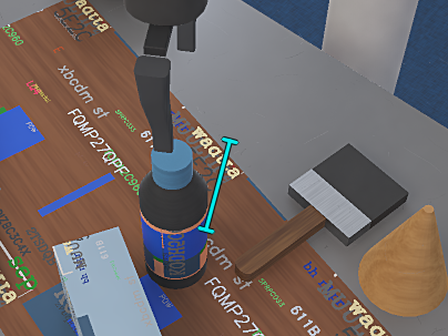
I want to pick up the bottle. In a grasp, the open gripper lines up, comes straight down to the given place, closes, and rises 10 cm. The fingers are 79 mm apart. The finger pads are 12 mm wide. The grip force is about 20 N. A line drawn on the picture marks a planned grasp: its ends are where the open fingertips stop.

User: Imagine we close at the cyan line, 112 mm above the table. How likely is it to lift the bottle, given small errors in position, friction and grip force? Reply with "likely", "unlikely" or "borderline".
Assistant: unlikely
